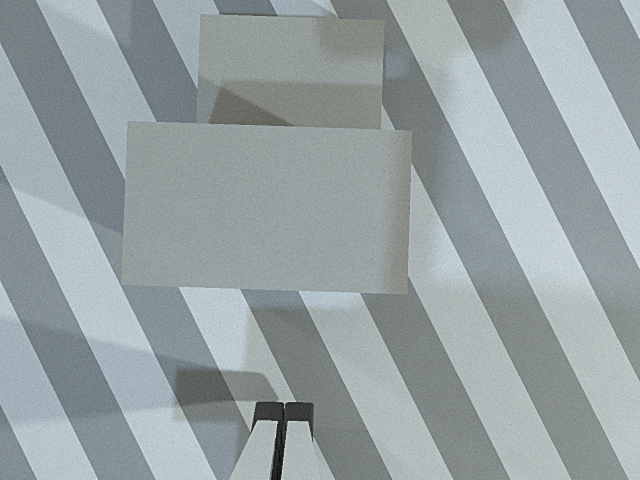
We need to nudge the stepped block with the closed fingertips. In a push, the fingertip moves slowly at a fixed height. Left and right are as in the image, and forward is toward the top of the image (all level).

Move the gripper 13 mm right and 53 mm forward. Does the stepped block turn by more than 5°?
Yes.
